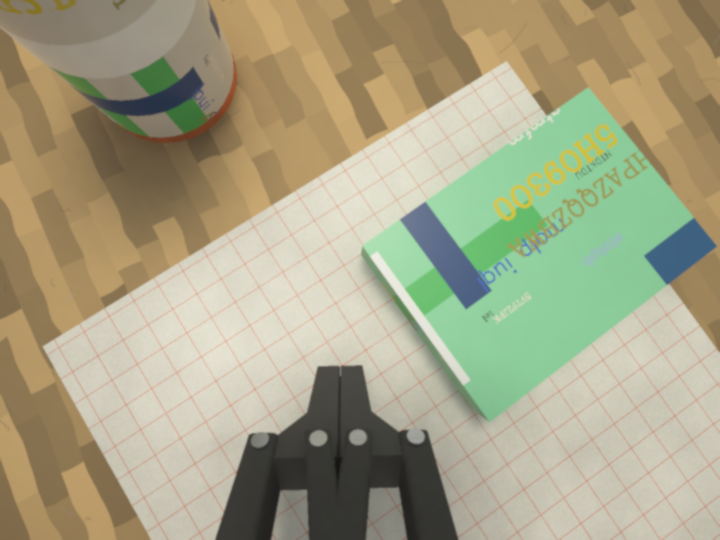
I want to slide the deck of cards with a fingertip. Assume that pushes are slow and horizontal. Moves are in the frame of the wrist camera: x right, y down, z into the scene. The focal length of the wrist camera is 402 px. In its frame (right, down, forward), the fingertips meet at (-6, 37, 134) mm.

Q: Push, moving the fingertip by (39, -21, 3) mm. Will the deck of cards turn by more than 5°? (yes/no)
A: no
